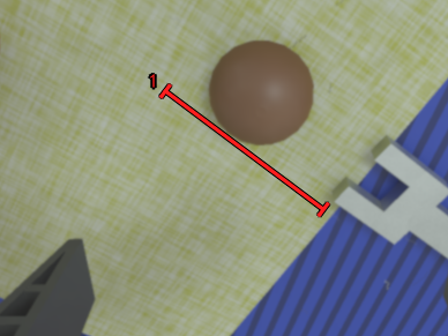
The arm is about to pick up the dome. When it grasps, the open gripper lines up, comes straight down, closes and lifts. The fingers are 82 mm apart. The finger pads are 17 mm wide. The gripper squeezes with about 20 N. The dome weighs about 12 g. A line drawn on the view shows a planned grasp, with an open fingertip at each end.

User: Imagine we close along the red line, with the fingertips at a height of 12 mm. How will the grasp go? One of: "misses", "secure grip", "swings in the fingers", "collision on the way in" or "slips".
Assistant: slips
